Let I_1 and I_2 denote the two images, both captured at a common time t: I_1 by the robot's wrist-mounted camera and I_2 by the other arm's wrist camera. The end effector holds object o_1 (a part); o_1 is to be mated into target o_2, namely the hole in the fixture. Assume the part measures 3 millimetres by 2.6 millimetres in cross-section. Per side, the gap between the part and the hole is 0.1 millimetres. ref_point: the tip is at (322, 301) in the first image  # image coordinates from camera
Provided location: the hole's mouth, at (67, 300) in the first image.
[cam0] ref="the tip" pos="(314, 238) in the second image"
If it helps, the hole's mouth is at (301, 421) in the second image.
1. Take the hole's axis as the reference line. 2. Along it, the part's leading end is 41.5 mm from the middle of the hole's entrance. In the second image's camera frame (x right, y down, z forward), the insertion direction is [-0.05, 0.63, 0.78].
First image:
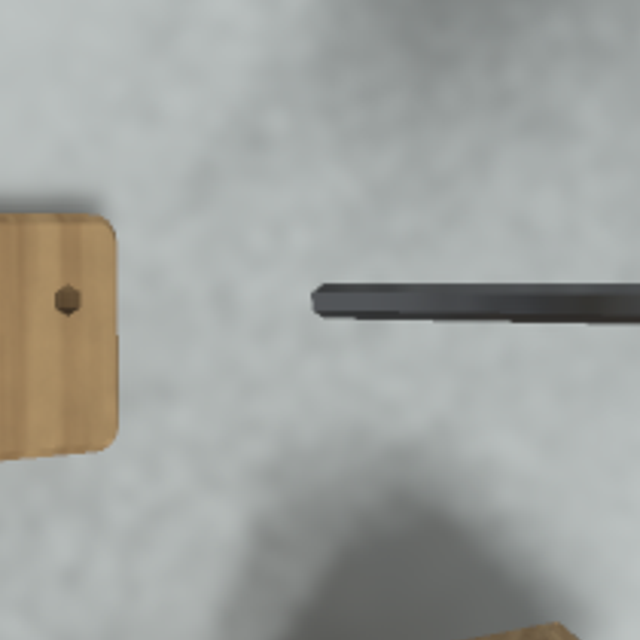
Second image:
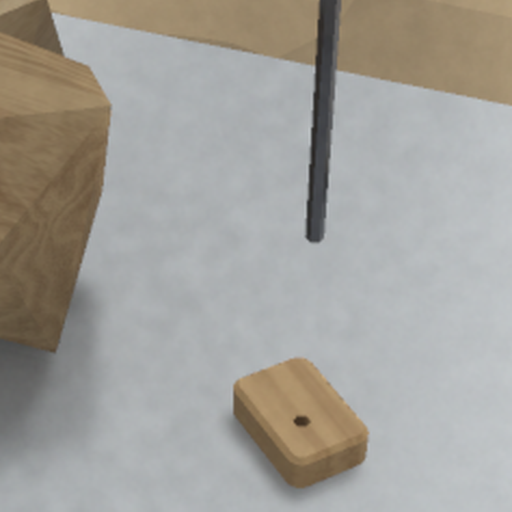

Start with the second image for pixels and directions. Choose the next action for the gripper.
It's lined up and straight, so slide it straight in.
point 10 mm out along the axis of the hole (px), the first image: (121, 300)
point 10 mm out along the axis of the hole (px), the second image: (304, 381)
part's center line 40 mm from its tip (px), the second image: (330, 1)
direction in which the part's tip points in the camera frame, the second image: [-0.05, 0.63, 0.78]
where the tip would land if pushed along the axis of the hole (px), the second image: (301, 421)
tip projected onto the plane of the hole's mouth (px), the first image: (68, 299)
